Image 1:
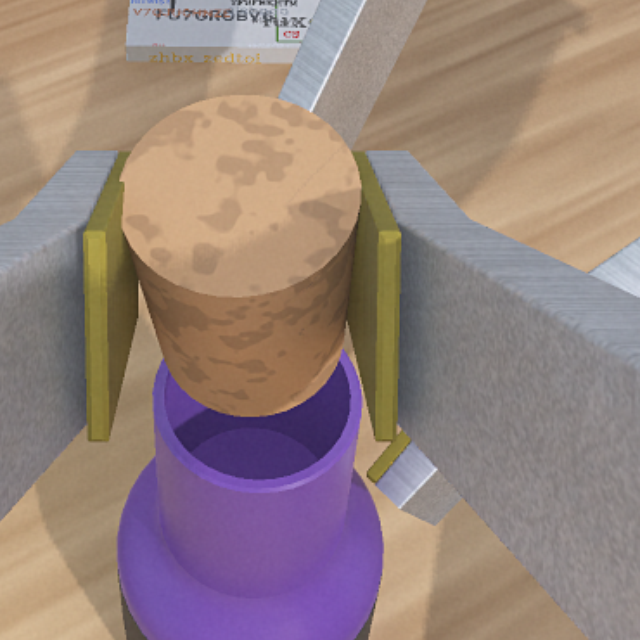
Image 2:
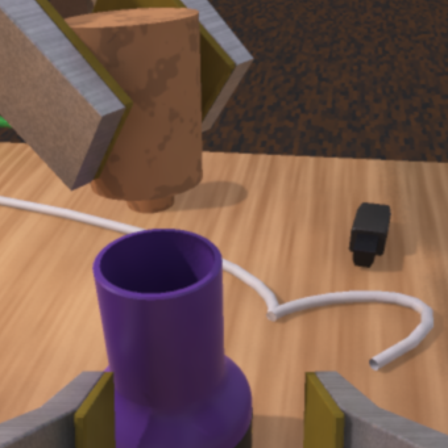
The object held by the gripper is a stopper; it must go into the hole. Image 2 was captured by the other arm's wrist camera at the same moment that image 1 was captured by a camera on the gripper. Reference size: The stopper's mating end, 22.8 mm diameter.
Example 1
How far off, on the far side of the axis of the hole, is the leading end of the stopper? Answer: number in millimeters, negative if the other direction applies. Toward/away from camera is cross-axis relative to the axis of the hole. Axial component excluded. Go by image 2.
2.2

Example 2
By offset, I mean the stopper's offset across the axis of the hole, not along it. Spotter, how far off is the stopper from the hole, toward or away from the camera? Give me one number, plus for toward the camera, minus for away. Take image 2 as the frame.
-2.2 mm

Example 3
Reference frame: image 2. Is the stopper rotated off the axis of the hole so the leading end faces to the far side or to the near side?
near side

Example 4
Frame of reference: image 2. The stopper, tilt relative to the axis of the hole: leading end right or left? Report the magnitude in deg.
right, 1°

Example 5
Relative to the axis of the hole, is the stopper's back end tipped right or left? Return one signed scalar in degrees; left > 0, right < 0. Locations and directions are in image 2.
1

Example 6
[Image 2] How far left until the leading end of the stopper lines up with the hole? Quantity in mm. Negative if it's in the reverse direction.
-0.6
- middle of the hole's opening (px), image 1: (257, 393)
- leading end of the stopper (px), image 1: (252, 330)
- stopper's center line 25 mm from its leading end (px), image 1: (240, 210)
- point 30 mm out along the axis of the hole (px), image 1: (264, 245)
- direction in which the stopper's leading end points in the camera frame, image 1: [0.05, 0.64, 0.76]
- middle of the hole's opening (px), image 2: (157, 260)
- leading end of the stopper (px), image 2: (147, 180)
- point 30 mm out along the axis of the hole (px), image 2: (144, 117)
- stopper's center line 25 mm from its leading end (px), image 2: (130, 40)
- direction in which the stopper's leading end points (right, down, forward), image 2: [0.06, 0.85, 0.52]
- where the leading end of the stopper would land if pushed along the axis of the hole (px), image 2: (154, 254)
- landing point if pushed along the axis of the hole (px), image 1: (248, 407)
